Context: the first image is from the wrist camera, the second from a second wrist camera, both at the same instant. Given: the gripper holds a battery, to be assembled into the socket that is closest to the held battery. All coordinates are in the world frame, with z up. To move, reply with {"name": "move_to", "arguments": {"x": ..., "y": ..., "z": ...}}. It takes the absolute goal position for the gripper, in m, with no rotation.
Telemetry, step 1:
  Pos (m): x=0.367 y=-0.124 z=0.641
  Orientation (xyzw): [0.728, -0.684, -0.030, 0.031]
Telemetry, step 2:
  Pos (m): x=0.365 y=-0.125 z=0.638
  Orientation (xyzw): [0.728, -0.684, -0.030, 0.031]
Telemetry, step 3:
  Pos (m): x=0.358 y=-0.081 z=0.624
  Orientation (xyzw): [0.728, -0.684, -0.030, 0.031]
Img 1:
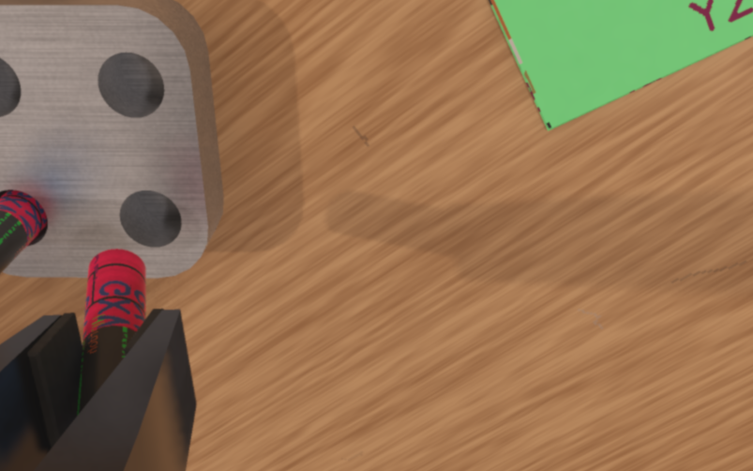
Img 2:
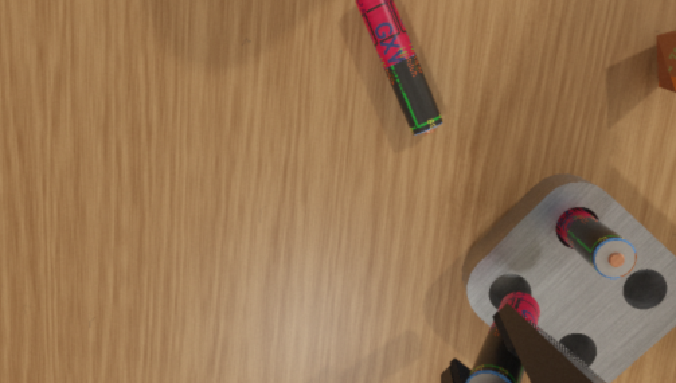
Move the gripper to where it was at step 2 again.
{"name": "move_to", "arguments": {"x": 0.365, "y": -0.125, "z": 0.638}}

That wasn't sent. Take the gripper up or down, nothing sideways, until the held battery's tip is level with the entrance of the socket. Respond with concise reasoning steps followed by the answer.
Now at x=0.358 y=-0.081 z=0.624
Move by x=0.000 y=0.000 z=-0.019
x: 0.358 + 0.000 = 0.358
y: -0.081 + 0.000 = -0.081
z: 0.624 - 0.019 = 0.605
Answer: {"name": "move_to", "arguments": {"x": 0.358, "y": -0.081, "z": 0.605}}

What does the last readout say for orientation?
[0.728, -0.684, -0.030, 0.031]
